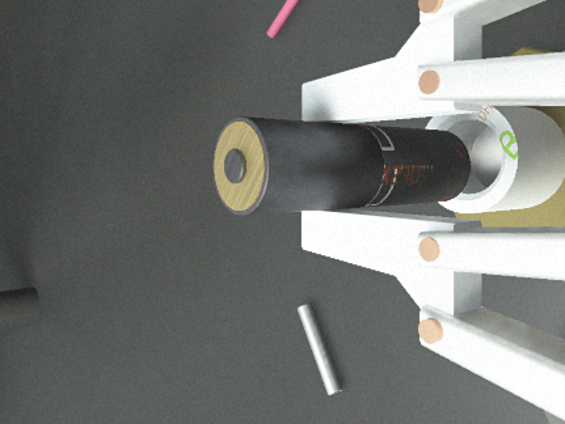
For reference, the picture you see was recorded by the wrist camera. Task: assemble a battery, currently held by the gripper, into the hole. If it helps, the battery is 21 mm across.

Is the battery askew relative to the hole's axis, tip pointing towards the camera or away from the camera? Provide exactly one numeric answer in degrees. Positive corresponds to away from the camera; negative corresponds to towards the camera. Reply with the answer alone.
0

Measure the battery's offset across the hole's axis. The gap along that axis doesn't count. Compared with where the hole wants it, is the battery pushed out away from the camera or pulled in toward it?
Pushed out

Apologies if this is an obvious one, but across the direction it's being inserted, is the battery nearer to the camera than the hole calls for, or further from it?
further

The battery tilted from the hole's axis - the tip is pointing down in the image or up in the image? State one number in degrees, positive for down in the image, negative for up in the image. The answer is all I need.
0

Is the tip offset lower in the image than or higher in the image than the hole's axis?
Lower

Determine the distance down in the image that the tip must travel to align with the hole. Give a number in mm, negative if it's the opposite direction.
-3
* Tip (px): (439, 166)
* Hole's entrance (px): (464, 156)
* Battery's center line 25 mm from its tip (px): (381, 166)
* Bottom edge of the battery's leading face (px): (439, 202)
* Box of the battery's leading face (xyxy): [410, 130, 471, 202]
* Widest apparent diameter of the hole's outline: 75 px
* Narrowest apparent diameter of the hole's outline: 66 px
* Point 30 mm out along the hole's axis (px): (397, 155)
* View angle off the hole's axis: 34 degrees
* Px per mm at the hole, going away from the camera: 3.0
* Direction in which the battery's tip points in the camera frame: [0.78, 0.00, 0.63]
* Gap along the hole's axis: 8 mm
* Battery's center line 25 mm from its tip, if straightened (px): (381, 166)
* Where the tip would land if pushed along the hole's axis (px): (456, 166)
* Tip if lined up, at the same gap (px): (447, 156)
